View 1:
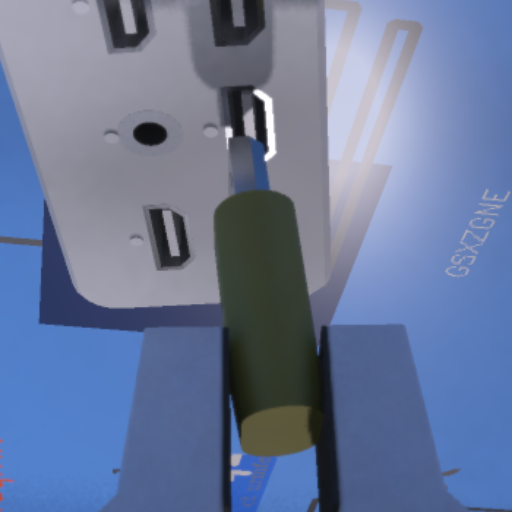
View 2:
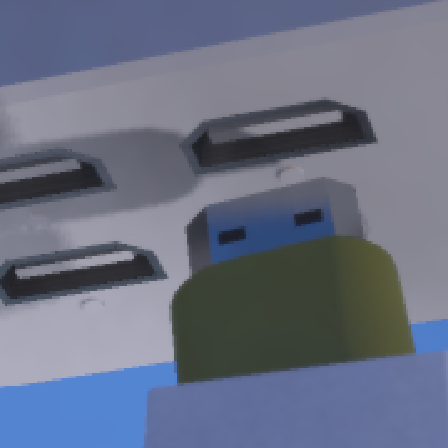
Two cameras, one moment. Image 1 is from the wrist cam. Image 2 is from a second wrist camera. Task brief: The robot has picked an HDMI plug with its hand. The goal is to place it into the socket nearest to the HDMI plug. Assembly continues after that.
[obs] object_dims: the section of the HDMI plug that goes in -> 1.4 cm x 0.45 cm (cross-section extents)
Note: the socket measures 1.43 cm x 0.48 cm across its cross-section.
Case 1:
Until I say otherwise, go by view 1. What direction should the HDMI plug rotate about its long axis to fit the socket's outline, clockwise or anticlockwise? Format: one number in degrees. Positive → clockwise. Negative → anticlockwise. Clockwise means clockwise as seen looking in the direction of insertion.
-4
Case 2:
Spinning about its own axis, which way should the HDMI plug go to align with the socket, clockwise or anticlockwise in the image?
It should go anticlockwise.
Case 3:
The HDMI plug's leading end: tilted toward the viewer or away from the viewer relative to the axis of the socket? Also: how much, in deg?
toward, 9°
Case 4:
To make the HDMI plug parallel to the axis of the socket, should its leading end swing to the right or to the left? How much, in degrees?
right, 6°
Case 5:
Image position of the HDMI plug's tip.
(245, 165)
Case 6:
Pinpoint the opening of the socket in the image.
(249, 127)
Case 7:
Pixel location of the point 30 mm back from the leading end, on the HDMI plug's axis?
(274, 380)
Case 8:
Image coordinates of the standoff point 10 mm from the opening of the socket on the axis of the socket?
(250, 183)
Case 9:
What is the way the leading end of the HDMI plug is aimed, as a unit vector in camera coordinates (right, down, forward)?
[-0.11, -0.83, 0.55]
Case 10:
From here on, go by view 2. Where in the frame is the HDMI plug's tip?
(270, 208)
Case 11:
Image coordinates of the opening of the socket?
(274, 134)
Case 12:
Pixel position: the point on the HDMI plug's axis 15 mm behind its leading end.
(292, 348)
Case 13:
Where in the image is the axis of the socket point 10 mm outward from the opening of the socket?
(273, 231)
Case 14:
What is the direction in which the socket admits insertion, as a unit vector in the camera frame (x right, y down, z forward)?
[0.01, -0.76, 0.65]
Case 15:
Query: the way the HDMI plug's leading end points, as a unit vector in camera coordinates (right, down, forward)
[-0.12, -0.67, 0.73]
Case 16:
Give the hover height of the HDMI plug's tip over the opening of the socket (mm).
7 mm
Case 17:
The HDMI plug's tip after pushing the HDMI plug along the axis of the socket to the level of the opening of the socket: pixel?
(271, 140)
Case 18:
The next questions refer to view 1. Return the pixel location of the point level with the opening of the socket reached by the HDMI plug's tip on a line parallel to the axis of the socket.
(244, 125)
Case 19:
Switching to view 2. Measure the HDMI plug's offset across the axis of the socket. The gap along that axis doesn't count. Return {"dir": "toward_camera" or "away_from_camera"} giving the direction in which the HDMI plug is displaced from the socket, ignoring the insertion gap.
{"dir": "away_from_camera"}
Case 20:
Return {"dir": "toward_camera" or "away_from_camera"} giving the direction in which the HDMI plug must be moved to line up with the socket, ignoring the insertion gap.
{"dir": "toward_camera"}
